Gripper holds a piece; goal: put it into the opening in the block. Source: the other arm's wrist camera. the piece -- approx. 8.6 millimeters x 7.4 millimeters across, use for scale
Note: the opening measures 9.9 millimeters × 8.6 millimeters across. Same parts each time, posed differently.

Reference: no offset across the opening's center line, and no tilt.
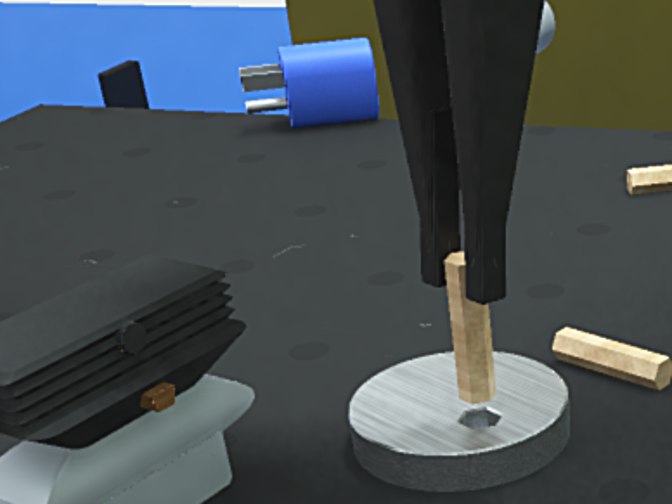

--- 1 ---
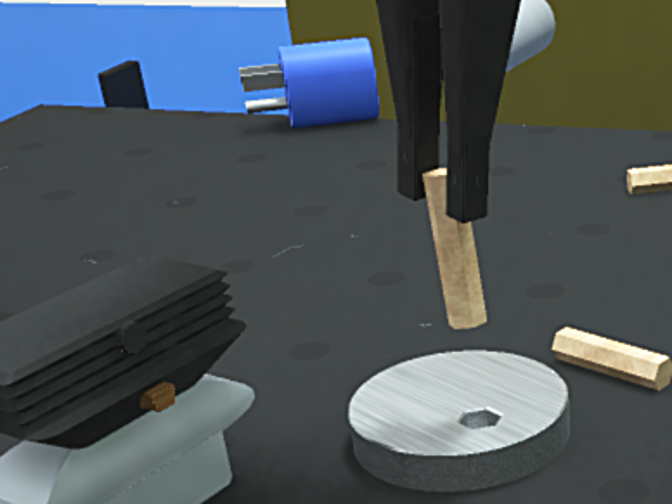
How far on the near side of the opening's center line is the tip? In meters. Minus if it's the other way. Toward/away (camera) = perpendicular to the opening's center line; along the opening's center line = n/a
-0.0014
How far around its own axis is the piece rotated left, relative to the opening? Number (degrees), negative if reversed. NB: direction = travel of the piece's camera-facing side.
22
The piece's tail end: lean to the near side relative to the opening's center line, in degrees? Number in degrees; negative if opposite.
-8
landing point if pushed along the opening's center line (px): (477, 415)

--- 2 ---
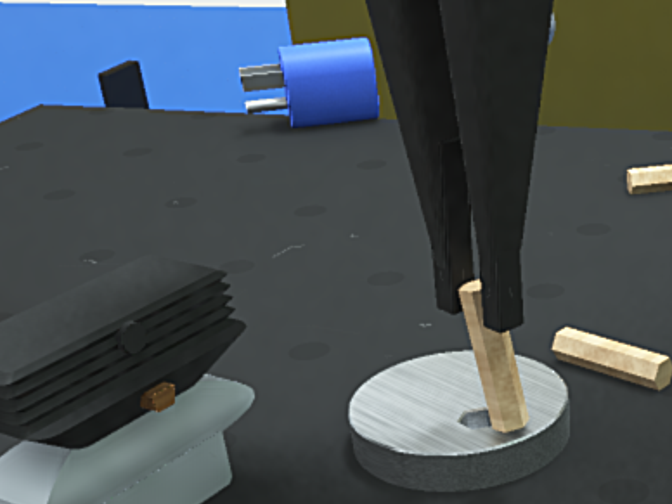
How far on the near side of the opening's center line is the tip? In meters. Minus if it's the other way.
0.0059
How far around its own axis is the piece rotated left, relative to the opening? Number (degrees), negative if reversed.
0
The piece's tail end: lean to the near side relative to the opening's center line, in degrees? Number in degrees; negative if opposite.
-6
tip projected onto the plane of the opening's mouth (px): (511, 427)

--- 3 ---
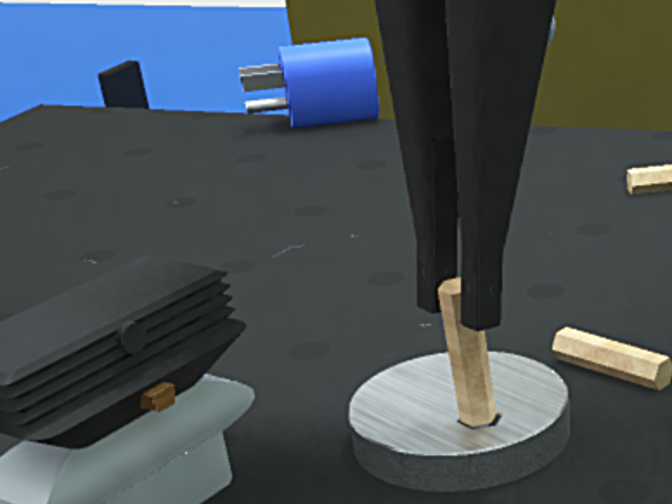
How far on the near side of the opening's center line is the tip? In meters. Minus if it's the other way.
0.0002
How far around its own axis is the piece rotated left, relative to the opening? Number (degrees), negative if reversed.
0
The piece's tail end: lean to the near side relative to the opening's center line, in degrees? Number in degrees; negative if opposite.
2
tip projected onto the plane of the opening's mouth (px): (478, 418)

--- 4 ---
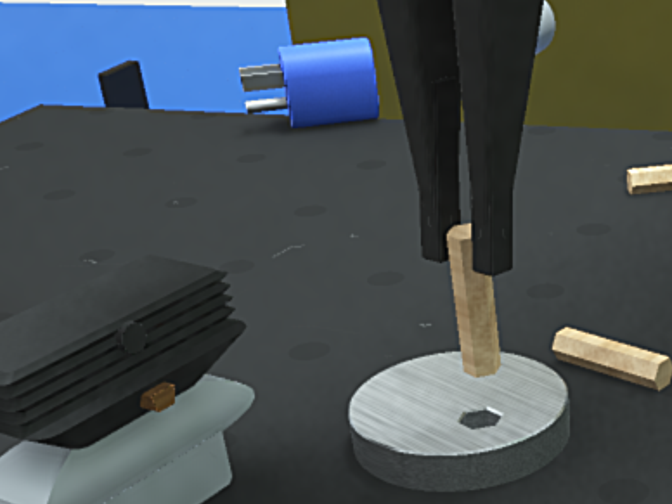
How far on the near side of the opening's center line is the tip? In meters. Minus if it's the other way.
-0.0016
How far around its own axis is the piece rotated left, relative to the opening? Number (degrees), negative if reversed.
2
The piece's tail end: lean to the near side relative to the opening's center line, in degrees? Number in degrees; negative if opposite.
3
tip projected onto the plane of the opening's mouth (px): (486, 413)

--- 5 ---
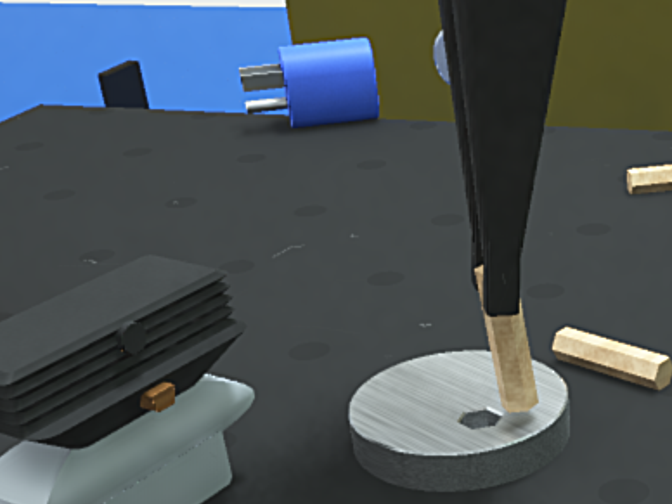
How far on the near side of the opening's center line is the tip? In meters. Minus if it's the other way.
0.0009
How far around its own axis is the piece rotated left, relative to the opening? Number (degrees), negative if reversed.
20
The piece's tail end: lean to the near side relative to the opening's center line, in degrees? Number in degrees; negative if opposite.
-3
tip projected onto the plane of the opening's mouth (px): (521, 416)

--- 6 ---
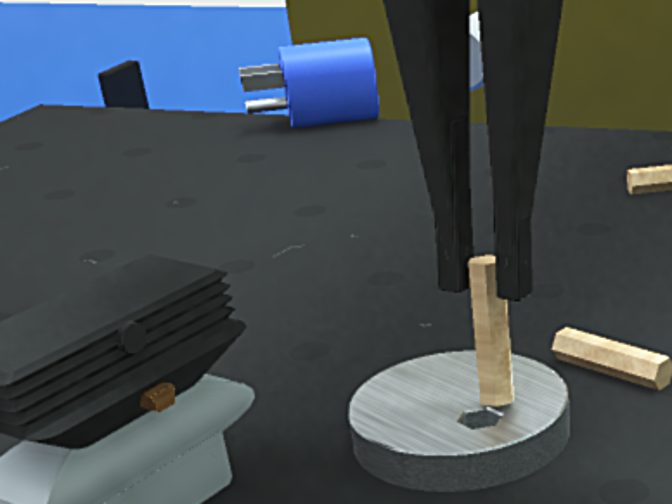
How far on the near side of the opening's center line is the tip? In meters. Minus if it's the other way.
-0.0053
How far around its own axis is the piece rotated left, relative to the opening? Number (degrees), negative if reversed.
-14
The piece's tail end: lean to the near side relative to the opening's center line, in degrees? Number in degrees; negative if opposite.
-8
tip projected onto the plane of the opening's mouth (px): (497, 405)

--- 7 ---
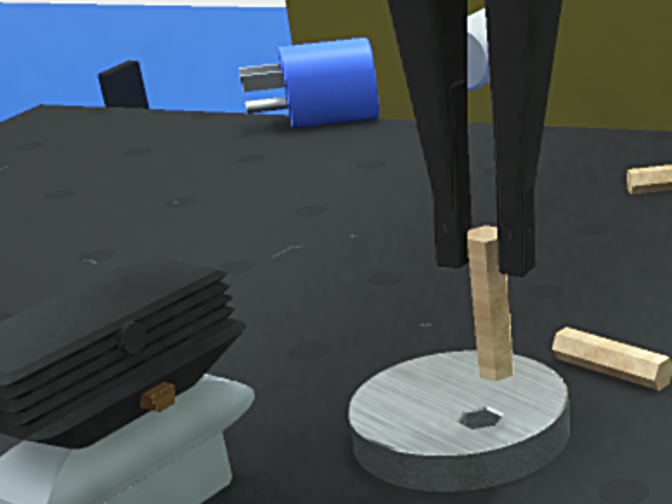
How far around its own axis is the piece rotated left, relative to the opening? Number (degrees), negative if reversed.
-15
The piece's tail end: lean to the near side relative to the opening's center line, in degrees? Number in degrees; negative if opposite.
3
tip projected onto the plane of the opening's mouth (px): (500, 416)
